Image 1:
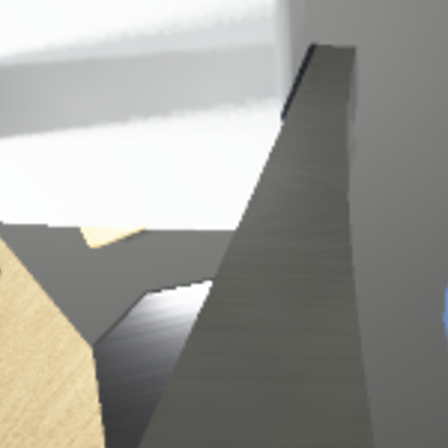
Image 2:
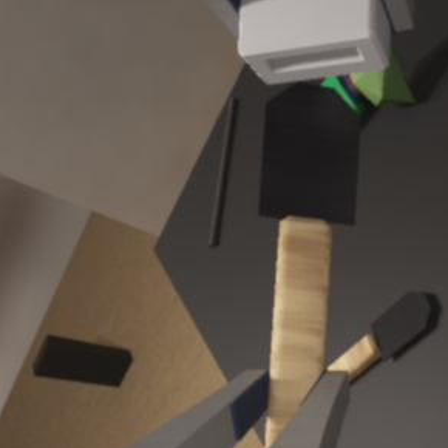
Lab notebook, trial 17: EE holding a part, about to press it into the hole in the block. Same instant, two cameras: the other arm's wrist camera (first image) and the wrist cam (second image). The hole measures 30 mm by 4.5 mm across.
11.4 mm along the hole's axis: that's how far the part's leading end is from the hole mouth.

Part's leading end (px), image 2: [316, 85]
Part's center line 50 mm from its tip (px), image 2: [305, 252]
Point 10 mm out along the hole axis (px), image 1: [164, 259]
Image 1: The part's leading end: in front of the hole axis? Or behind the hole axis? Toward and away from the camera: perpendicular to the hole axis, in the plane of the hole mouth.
In front
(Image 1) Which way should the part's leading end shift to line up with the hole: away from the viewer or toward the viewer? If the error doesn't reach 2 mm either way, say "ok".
Away
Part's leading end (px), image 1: [181, 286]
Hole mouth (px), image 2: [312, 60]
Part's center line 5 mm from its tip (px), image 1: [183, 312]
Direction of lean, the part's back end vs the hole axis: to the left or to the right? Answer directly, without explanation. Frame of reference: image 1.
Left
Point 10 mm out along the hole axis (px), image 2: [311, 91]
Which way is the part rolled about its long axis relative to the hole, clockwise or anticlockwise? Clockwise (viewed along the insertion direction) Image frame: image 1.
Clockwise
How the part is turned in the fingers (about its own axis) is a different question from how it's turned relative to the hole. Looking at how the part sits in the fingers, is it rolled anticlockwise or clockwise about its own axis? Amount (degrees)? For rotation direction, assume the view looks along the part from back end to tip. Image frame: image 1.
Clockwise, 10.6°
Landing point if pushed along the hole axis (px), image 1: [174, 223]
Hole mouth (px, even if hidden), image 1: [157, 205]
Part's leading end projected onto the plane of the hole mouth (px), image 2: [317, 48]
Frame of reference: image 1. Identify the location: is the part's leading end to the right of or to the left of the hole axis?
Right
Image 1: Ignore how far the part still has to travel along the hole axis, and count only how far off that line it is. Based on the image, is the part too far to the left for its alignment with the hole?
No
